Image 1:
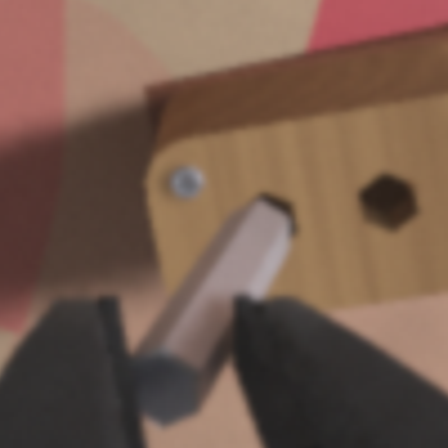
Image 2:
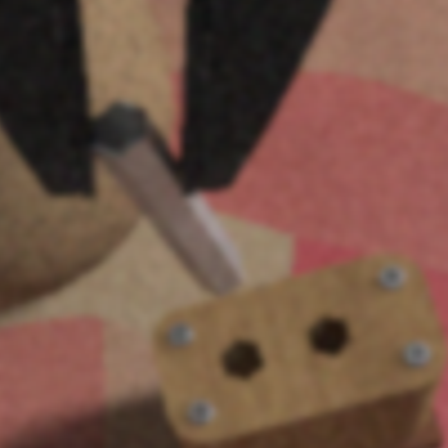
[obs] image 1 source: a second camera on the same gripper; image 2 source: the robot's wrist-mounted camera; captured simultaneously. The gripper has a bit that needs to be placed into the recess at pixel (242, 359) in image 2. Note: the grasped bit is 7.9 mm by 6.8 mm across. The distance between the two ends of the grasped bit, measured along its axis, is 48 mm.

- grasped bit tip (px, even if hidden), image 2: (222, 275)

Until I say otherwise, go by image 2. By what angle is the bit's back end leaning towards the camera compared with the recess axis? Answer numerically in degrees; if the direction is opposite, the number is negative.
0
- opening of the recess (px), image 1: (268, 222)
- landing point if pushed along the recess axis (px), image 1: (258, 180)

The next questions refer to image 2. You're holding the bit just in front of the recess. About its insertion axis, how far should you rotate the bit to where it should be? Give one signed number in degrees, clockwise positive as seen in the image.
-11°

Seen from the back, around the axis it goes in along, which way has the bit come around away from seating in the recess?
Clockwise
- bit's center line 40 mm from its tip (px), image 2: (138, 157)
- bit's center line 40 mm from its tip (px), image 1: (181, 356)
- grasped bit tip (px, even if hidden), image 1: (259, 230)
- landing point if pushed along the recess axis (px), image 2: (233, 330)
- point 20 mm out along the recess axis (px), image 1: (269, 268)
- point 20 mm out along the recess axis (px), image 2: (234, 316)

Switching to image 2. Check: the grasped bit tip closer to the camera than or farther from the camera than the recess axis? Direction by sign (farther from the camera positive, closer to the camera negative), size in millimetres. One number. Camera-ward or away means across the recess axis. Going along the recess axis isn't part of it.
5.7

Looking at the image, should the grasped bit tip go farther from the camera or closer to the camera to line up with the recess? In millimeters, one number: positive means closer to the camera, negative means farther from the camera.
5.7

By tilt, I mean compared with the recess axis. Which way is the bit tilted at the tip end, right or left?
Right
